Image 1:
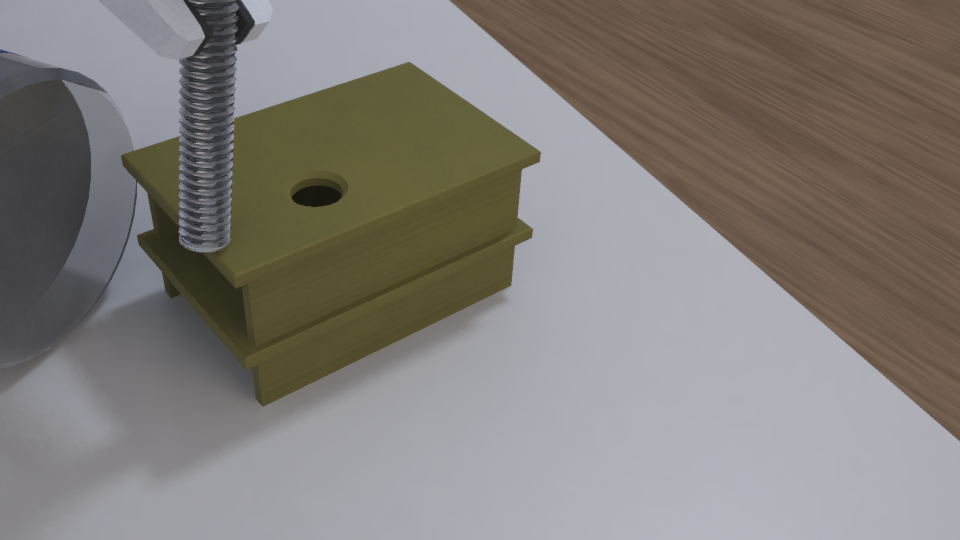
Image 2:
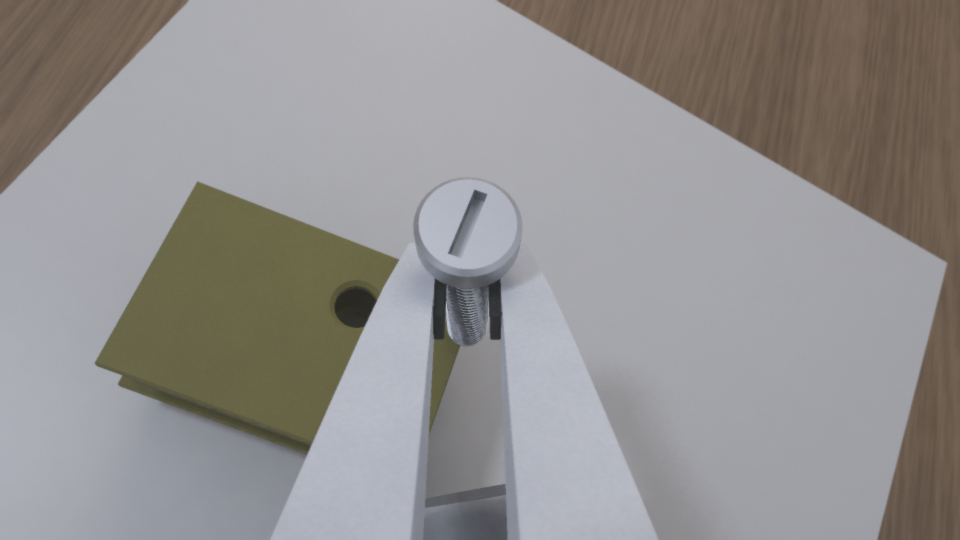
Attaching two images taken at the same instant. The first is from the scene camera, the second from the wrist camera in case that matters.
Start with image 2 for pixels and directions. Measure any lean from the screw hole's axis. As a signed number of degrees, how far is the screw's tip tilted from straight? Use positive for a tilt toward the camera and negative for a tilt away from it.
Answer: -4°

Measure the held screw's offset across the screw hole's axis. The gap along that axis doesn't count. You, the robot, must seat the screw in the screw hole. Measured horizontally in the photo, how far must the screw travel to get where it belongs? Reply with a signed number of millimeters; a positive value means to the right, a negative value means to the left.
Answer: -27.7 mm

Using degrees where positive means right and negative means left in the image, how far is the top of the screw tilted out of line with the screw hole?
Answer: -10°

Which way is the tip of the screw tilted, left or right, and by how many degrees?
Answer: Right, 10 degrees

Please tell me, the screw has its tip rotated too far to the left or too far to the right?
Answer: Too far to the right.
